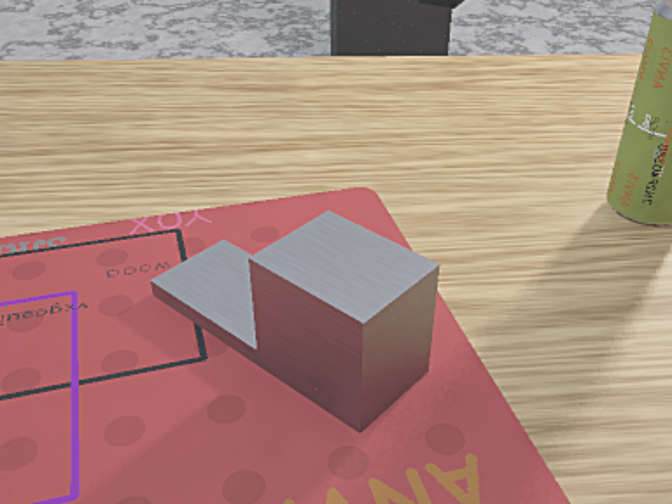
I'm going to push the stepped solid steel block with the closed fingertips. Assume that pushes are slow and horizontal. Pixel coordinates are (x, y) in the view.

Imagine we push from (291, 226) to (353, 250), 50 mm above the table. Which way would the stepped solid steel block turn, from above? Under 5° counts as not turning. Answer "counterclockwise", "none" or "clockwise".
clockwise
